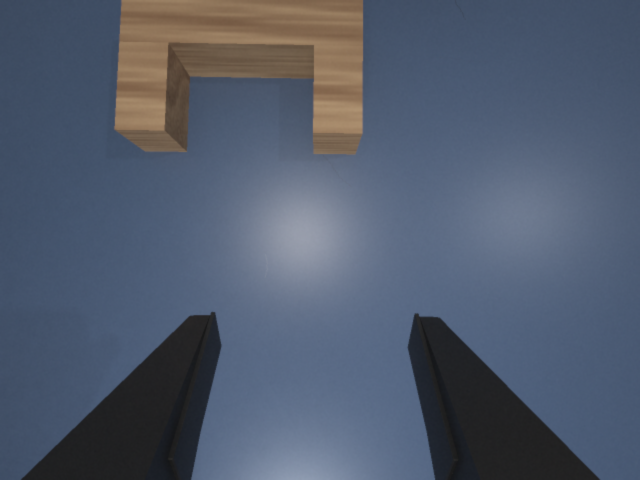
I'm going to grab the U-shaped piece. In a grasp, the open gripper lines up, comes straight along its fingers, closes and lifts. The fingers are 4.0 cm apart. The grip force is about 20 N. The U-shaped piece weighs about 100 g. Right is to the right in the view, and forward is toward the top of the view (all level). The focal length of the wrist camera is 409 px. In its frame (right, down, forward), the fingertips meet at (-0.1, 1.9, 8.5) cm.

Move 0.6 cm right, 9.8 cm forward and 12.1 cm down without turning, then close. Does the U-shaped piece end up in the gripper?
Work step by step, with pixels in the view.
Open fingertips: (288, 108) and (365, 109)
Their height above the table: 2.0 cm
Way in: clear.
The fingers overlap it by 2.3 cm from their tips.
Width at the pads: 2.4 cm
Once gripped, the pads press on it head-on.
Weight: about 100 g
Center of mass: (247, 66)
The pads can hold that.
Answer: Yes.
